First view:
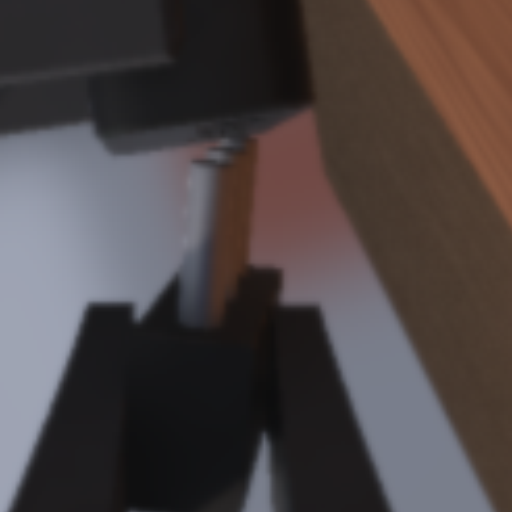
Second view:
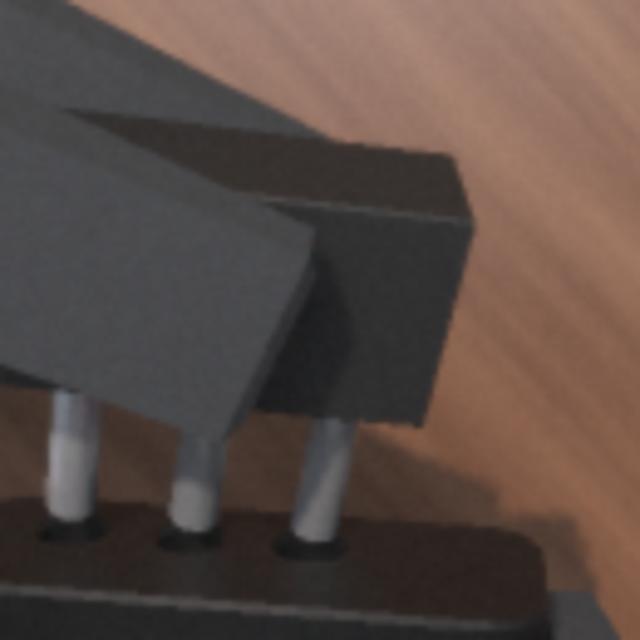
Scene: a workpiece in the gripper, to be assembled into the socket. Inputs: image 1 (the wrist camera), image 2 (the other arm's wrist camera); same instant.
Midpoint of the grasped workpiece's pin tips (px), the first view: [227, 149]
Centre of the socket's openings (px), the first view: [224, 129]
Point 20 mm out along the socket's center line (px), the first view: [250, 306]
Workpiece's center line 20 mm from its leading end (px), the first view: [213, 322]
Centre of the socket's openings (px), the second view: [189, 536]
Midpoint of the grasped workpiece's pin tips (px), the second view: [194, 516]
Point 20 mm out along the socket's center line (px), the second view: [186, 339]
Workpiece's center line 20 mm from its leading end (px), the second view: [218, 339]
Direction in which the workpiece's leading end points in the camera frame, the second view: [-0.13, 0.75, 0.64]
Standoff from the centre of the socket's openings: 2 mm
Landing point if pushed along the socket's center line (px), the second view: [194, 536]
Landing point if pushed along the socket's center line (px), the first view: [224, 129]
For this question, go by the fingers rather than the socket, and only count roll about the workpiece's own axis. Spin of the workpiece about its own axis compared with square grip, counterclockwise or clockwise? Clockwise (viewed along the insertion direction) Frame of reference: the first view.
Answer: Counterclockwise
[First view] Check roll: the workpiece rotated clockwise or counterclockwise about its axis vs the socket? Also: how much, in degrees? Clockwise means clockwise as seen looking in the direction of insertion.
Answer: Counterclockwise, 12 degrees
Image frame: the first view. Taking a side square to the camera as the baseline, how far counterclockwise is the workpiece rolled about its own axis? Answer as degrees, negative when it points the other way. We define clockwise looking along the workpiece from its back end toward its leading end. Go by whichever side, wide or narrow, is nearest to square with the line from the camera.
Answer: 7
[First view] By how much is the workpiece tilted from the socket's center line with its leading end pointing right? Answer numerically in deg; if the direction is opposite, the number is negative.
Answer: 13
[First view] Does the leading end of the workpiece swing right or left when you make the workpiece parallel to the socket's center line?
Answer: Left
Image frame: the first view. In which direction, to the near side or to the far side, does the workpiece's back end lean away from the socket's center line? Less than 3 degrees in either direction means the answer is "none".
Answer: Far side
